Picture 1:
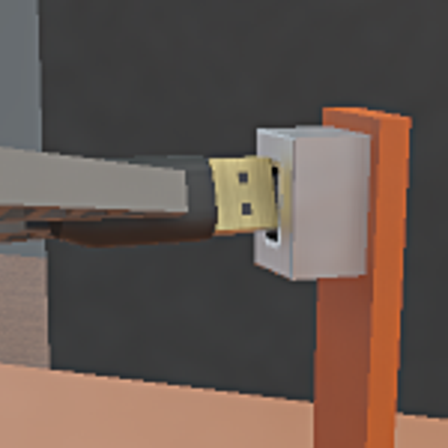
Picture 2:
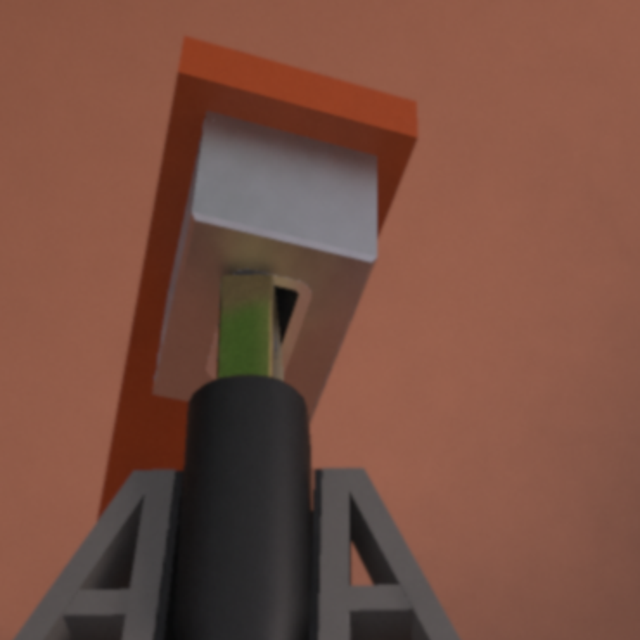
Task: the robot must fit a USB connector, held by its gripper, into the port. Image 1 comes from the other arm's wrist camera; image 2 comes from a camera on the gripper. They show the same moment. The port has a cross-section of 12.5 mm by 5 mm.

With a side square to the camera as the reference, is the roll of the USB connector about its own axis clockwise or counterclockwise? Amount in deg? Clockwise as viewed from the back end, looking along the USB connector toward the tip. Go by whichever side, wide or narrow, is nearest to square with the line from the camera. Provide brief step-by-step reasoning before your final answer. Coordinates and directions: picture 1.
Across its tip, its midline runs from (265, 158) to (273, 229)
Square to the camera, that would run from (268, 157) to (271, 230)
So it's rolled about 9° counterclockwise
Answer: 9 deg counterclockwise

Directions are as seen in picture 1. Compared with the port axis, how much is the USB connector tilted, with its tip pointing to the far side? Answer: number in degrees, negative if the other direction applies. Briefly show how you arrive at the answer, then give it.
If it were straight, the USB connector would be seen about 67° from end-on
It's seen about 64° from end-on
Its back end leans 67 - 64 = 3° to the near side, so its tip points to the far side
Answer: 3

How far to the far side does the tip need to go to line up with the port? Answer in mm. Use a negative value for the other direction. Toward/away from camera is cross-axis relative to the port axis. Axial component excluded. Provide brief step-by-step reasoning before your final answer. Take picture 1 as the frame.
Picture 1: tip at (269, 194), port at (272, 203)
Picture 2: tip at (253, 322), port at (256, 333)
Let g be the gap along the axis, d the offset away from picture 1's camera, and s the offset downward in picture 1
s ≈ -1.6 mm
In picture 1 it looks 0.5 mm out along the axis: 0.92 g + 0.4 d = 0.5
In picture 2 it looks -0.4 mm across the axis (right is positive): -1.0 d = -0.4
Solving: g = 0.4 mm, d = 0.4 mm
Answer: -0.4

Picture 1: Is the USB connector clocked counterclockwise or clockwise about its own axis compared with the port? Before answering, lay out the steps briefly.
Across its tip, its midline runs from (265, 158) to (273, 229)
Matched to the port, that would run from (270, 158) to (269, 229)
So it's rolled about 17° counterclockwise
Answer: counterclockwise

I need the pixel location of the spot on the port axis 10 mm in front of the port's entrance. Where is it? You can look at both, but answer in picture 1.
(218, 206)

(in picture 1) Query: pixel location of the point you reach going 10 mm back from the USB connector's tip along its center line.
(216, 197)

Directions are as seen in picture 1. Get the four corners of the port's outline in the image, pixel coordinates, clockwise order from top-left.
(267, 164), (279, 167), (278, 243), (266, 238)

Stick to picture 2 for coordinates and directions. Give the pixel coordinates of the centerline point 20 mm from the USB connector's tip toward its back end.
(249, 505)

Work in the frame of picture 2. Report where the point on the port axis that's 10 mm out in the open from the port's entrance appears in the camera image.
(249, 417)

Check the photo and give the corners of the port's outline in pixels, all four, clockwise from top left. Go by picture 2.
(243, 277), (300, 290), (269, 382), (216, 372)

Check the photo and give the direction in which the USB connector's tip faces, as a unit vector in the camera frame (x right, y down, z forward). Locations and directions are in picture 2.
[-0.07, -0.82, 0.57]

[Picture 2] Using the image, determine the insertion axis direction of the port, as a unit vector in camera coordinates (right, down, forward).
[-0.02, -0.81, 0.58]

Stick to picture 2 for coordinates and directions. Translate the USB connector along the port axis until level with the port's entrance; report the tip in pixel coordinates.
(253, 319)

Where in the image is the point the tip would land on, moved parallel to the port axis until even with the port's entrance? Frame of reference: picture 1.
(271, 194)

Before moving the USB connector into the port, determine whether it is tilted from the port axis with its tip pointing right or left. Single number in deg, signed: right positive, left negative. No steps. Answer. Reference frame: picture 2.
-3

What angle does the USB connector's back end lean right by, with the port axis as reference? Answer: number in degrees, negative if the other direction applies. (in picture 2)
3
